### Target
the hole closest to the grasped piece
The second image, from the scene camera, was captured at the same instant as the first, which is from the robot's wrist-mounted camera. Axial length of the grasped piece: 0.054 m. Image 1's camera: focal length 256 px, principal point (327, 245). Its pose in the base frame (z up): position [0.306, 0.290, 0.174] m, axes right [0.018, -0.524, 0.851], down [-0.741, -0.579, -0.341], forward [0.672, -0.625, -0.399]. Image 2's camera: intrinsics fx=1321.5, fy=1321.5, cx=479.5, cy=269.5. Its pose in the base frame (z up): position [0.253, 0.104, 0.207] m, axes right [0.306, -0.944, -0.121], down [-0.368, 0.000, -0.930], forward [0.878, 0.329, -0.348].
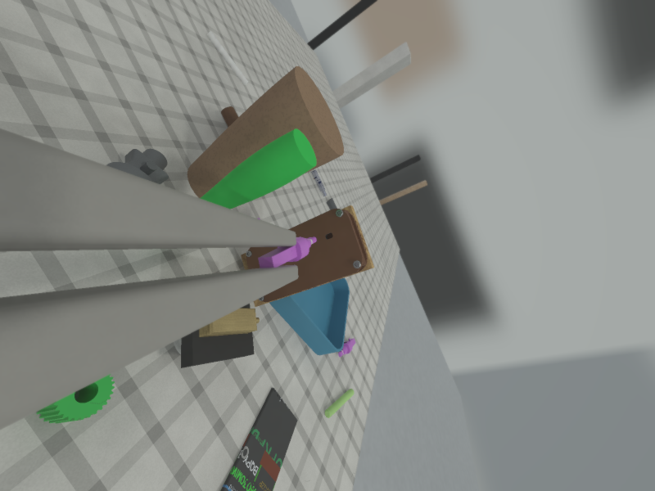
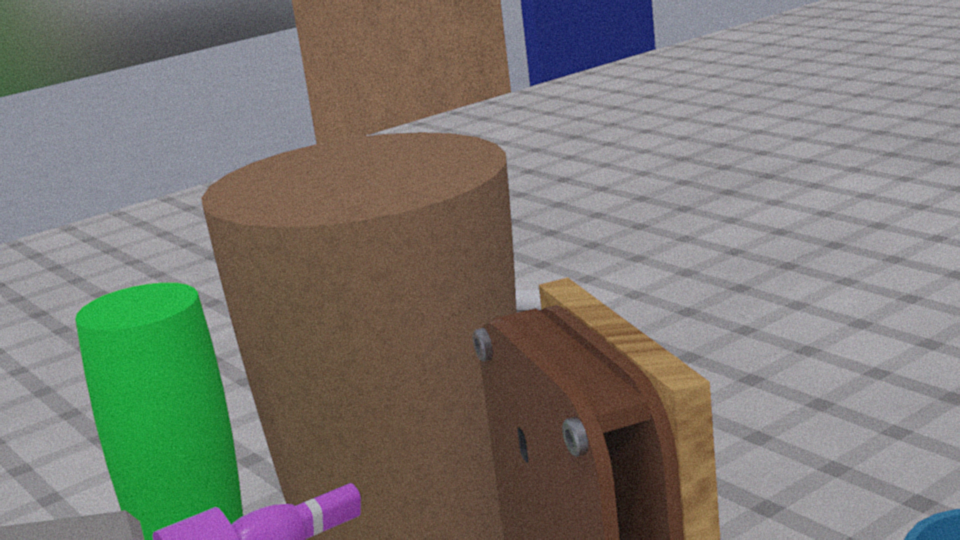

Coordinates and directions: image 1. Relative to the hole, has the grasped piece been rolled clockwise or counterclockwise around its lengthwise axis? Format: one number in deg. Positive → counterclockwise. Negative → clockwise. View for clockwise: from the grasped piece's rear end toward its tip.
-16.0

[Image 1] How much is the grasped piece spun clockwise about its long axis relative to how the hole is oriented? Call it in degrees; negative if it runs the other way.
+16.0

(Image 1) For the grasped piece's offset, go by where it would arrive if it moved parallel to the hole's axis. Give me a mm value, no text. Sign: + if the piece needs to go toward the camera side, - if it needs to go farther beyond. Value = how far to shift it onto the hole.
-3

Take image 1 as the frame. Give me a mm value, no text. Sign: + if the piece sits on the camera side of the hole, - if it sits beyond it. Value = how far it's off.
3

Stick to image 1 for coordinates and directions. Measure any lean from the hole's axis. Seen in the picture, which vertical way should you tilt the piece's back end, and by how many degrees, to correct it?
Up, 12.2°

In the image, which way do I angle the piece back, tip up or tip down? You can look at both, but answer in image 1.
Tip down

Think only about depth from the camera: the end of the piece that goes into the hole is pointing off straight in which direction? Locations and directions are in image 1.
Away from the camera

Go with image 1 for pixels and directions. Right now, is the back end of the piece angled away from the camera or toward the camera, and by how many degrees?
Toward the camera, 5.6 degrees
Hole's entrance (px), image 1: (329, 236)
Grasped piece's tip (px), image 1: (312, 239)
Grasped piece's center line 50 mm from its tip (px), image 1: (270, 260)
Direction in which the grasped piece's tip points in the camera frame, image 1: [0.34, -0.22, 0.92]
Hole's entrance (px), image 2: (522, 444)
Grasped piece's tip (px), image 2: (355, 499)
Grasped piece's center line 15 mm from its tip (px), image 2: (271, 534)
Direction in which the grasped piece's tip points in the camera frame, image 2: [0.83, -0.29, 0.48]
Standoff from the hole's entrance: 31 mm
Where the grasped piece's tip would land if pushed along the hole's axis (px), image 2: (530, 448)
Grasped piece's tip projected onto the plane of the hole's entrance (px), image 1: (331, 240)
